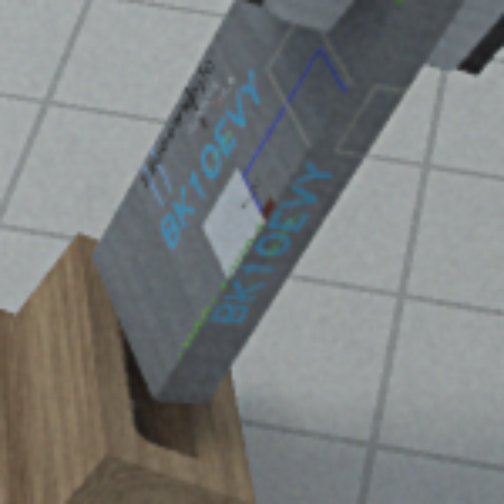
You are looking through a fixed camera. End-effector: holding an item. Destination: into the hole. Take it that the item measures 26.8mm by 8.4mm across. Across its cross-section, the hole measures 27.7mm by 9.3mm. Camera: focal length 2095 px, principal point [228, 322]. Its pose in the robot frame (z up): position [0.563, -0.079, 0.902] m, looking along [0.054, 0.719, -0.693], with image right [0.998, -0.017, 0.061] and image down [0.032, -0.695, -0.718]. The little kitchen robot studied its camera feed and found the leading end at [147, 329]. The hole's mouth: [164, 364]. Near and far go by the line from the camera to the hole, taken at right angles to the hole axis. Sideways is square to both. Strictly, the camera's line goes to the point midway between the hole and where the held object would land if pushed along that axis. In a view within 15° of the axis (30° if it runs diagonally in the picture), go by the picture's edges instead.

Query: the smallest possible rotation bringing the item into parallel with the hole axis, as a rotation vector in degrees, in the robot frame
[0, 8, -1]
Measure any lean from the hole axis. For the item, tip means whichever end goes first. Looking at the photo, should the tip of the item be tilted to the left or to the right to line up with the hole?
To the left.
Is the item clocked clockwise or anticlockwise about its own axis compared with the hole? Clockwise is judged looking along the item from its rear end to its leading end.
Anticlockwise
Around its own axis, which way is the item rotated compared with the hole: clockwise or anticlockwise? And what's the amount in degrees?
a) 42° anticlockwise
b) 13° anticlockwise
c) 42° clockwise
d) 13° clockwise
b
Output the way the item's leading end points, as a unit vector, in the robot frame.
[-0.38, -0.07, -0.92]
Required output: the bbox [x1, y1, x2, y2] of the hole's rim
[124, 280, 207, 452]
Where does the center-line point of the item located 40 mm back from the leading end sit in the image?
[284, 99]
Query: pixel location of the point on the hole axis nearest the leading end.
[169, 358]
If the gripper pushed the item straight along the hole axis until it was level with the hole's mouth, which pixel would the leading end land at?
[142, 335]
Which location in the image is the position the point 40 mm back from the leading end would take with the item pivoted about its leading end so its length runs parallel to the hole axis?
[321, 117]
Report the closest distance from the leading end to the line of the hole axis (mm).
5.0 mm
